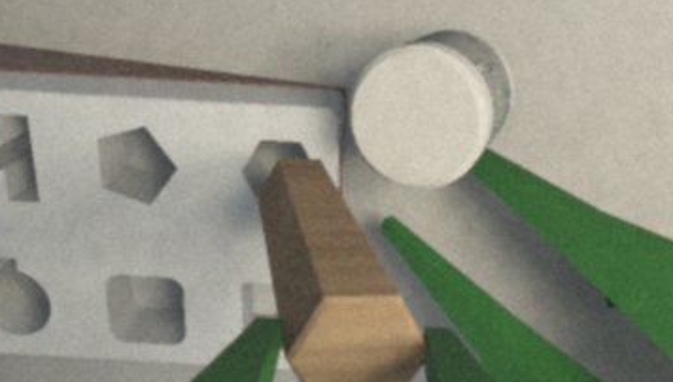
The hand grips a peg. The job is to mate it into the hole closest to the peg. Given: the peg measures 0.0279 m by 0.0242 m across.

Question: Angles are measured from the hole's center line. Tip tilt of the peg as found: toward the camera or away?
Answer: As found, the tip is tilted 8° away from the camera.
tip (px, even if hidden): (298, 194)
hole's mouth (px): (280, 174)
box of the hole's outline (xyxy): [243, 139, 317, 207]
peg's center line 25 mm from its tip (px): (306, 215)
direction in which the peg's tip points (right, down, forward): [-0.17, -0.35, 0.92]
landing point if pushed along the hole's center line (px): (303, 176)
